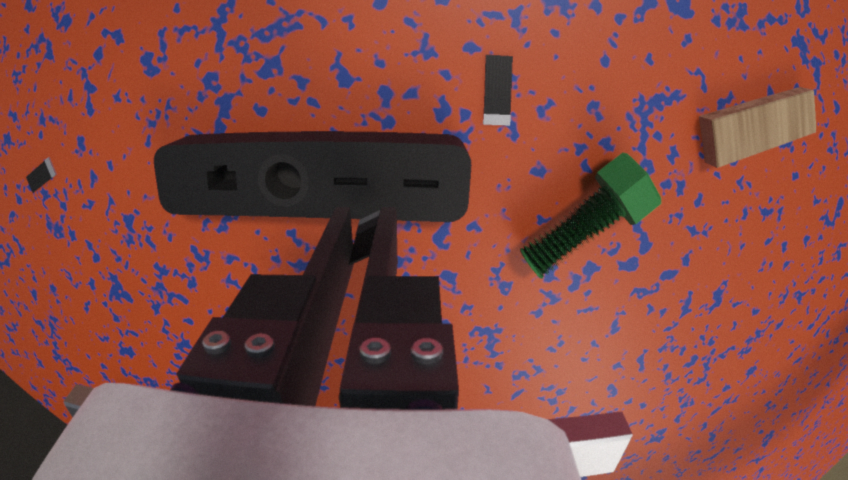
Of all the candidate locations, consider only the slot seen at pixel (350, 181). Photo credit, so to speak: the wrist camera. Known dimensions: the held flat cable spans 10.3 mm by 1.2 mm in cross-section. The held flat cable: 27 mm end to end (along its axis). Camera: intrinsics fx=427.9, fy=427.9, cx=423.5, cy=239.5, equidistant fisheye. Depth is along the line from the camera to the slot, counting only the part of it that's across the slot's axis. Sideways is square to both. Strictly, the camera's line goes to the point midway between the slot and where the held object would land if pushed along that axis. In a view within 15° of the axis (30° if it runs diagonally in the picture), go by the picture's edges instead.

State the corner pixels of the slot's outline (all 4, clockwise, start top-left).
(333, 178), (366, 178), (366, 185), (333, 185)
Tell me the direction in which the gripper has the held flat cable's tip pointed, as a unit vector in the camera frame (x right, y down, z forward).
[0.00, -0.51, 0.86]
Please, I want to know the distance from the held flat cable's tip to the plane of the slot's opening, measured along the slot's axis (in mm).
5 mm
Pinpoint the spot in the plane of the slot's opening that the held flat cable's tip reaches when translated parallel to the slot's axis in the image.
(374, 210)
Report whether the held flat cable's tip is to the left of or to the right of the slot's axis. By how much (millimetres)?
right, 12 mm
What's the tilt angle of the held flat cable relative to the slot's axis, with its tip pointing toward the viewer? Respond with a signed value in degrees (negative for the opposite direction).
6
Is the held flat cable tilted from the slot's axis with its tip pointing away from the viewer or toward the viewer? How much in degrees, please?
toward, 6°
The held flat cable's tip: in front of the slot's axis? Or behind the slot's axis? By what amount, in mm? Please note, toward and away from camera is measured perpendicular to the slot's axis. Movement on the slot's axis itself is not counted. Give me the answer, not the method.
behind, 6 mm
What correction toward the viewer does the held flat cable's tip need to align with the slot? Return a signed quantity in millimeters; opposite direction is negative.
6
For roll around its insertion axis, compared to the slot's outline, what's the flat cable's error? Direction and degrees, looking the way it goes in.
Counterclockwise 30°
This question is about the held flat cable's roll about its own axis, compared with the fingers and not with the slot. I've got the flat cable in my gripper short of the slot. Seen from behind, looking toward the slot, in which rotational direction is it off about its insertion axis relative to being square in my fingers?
Counter-clockwise
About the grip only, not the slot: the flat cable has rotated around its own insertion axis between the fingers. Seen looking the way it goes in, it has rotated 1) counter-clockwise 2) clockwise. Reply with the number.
1
